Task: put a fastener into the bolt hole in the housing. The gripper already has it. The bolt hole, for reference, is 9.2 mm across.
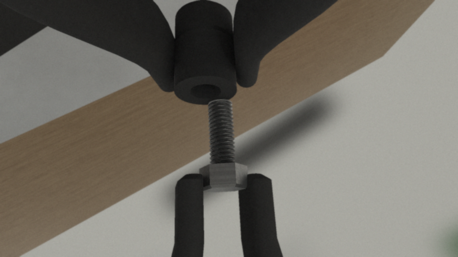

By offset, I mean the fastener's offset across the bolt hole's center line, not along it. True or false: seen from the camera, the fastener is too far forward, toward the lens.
False
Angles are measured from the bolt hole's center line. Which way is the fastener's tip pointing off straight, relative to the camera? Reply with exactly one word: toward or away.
toward
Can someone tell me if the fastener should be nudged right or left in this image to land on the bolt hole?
It should be nudged left.
